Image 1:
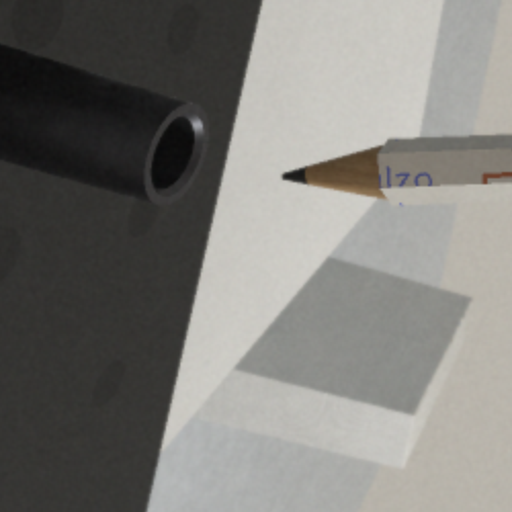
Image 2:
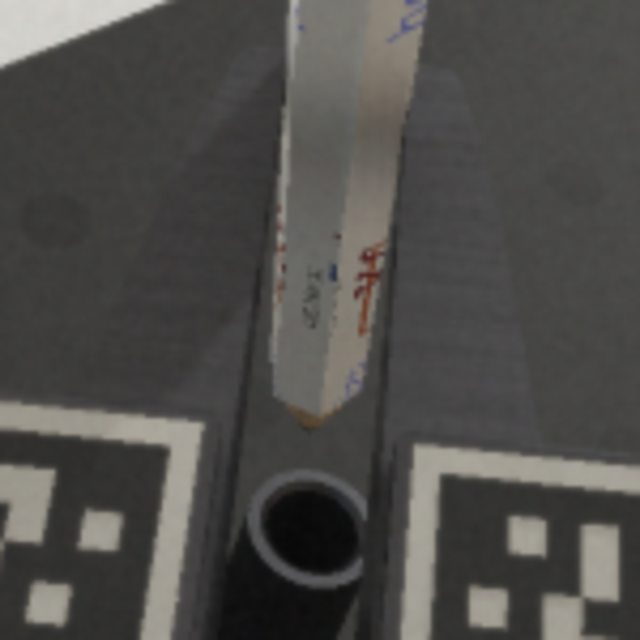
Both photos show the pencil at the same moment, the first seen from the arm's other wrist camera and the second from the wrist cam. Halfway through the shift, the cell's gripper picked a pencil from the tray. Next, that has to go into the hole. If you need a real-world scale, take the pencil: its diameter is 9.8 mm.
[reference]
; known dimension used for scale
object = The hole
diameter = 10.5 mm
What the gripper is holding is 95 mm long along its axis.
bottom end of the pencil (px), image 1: (283, 176)
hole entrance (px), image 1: (178, 154)
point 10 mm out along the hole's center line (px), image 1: (254, 177)
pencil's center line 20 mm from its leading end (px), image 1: (422, 171)
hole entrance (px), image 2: (313, 526)
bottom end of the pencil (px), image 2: (309, 428)
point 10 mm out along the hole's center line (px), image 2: (338, 470)
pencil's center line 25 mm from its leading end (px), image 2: (320, 328)
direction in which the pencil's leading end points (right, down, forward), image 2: [-0.09, 0.58, 0.81]
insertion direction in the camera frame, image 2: [-0.28, 0.77, 0.57]
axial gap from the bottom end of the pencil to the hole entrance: 11.8 mm
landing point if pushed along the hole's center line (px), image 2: (282, 495)
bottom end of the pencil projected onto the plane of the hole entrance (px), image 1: (198, 151)
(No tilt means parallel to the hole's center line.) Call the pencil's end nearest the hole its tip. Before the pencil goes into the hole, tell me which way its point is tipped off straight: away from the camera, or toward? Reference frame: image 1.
Away
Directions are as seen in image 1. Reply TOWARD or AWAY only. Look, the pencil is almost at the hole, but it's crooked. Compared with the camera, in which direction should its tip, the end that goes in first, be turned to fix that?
TOWARD
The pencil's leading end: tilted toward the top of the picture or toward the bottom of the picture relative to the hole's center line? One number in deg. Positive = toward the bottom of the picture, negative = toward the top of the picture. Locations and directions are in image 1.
19
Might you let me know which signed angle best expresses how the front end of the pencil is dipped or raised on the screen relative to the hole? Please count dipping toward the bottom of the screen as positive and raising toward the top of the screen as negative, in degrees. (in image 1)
+19°
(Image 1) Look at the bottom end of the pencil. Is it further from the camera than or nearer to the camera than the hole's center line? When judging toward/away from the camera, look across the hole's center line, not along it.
further
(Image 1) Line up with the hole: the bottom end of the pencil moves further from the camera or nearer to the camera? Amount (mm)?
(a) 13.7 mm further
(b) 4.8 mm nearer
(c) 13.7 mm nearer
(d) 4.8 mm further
b
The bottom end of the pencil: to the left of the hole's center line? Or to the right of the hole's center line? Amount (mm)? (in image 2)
4.5 mm left
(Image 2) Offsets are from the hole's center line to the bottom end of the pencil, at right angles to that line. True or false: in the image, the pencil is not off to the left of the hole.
False
